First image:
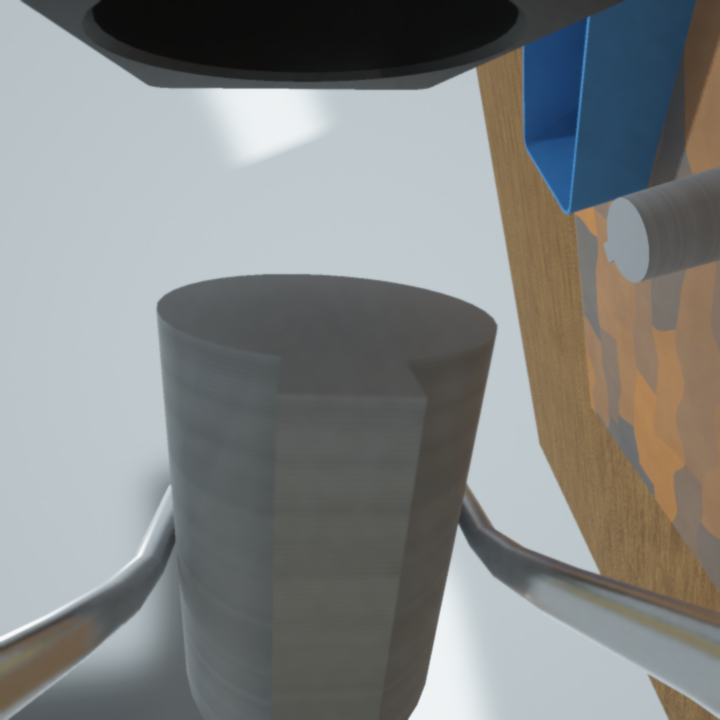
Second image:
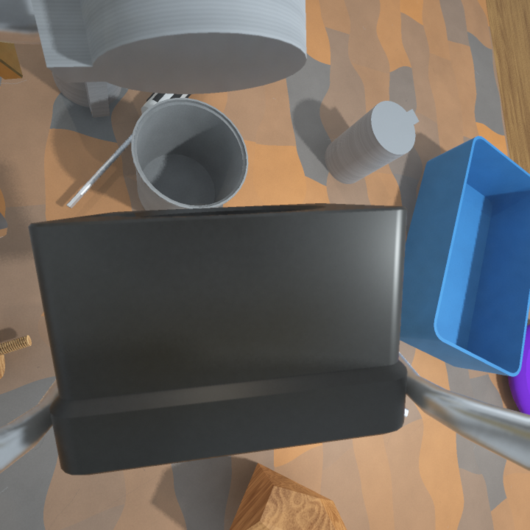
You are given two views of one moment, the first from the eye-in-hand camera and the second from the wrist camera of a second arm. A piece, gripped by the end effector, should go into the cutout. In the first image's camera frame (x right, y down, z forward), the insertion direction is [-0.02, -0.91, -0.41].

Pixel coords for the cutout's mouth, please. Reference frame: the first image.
[312, 48]
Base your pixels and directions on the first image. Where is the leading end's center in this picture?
[330, 303]
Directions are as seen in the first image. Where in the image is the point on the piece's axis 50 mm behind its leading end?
[312, 599]
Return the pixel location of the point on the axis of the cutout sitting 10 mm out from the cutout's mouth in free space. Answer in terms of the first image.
[316, 154]
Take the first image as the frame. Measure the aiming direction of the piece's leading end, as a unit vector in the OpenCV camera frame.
[0.07, -0.93, -0.35]
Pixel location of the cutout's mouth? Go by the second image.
[225, 209]
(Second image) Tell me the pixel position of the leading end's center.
[203, 72]
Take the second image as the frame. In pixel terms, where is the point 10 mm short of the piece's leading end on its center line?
[197, 11]
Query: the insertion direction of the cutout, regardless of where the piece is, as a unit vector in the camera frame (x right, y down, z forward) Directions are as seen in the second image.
[0.04, 0.98, 0.21]
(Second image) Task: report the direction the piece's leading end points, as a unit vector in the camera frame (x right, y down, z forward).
[0.07, 0.95, 0.30]
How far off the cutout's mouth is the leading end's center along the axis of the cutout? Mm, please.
27 mm
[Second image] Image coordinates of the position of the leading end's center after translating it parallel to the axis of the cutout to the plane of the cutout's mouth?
[212, 210]
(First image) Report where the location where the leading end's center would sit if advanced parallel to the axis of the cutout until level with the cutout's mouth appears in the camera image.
[322, 42]
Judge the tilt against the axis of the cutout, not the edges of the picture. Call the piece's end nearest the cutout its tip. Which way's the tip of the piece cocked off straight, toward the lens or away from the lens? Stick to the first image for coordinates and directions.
Away
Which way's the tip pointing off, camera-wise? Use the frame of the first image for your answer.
Away from the camera.
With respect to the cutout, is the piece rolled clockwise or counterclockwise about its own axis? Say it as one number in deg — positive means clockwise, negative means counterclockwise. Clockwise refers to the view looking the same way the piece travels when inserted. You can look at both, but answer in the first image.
-5
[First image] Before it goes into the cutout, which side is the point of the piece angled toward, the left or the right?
It's angled toward the right.
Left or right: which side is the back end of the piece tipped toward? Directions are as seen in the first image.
Left
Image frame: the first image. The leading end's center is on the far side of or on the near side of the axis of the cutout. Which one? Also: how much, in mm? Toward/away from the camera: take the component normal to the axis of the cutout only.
Near side, 3 mm
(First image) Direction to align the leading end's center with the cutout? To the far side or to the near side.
Far side
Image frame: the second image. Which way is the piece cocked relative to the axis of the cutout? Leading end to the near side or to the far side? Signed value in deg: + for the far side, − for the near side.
6
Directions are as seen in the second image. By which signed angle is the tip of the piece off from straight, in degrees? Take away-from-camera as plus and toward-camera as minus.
+6°
